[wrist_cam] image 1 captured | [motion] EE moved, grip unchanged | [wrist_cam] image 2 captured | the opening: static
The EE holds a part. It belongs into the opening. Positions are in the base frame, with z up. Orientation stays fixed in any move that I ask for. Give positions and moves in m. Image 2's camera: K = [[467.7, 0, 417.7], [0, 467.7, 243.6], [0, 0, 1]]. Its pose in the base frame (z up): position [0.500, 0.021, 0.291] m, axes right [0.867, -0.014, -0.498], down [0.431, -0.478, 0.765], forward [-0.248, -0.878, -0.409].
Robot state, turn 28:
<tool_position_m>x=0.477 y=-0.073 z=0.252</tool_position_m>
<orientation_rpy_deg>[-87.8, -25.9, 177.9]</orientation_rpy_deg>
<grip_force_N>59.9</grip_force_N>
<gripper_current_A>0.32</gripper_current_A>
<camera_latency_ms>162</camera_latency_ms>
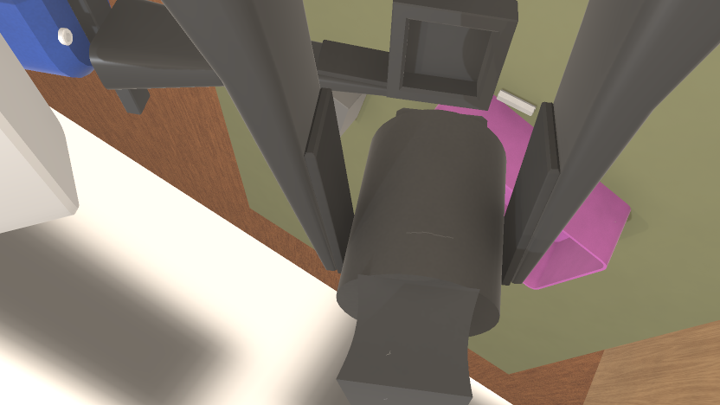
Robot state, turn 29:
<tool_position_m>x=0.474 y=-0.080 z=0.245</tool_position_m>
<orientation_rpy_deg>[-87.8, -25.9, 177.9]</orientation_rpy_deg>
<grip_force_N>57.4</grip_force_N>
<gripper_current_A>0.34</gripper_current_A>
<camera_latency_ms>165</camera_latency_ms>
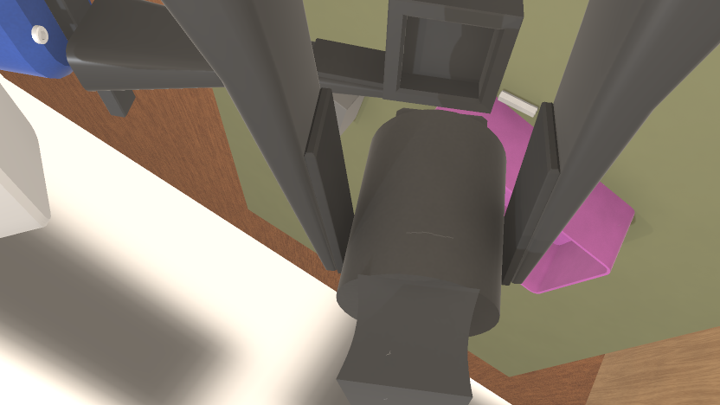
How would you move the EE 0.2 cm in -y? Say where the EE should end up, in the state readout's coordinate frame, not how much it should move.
x=0.474 y=-0.082 z=0.245
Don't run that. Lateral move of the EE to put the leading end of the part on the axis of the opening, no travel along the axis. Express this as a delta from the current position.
x=0.000 y=0.006 z=0.000
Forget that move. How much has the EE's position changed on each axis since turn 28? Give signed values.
x=-0.003 y=-0.007 z=-0.007
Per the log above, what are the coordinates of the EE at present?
x=0.474 y=-0.080 z=0.245
